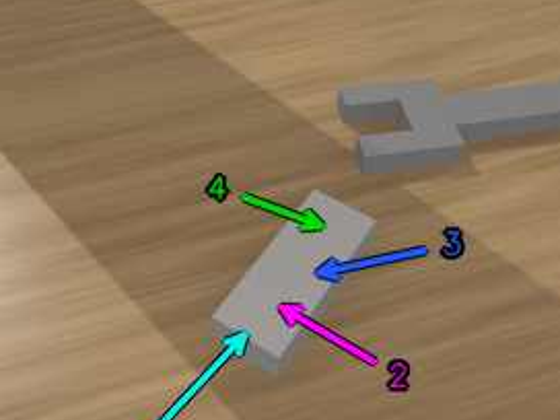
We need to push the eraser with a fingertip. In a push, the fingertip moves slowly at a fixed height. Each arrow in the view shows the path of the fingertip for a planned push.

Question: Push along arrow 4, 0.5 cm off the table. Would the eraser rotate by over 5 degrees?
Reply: Yes.
